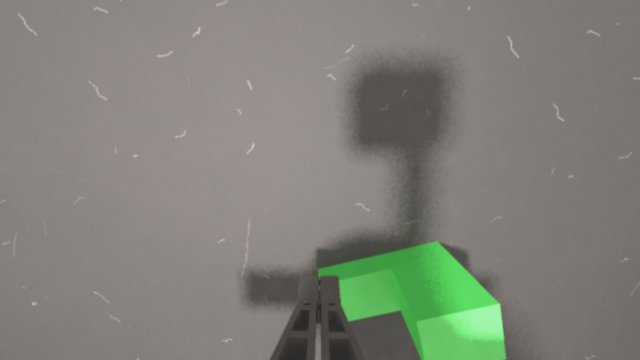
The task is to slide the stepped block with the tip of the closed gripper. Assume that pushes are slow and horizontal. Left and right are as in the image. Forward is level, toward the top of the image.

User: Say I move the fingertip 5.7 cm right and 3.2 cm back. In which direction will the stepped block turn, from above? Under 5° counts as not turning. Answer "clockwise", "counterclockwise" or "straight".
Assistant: counterclockwise

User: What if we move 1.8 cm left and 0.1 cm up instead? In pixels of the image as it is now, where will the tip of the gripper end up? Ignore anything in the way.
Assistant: (285, 285)

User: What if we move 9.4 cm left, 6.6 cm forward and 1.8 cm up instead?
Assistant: (81, 165)
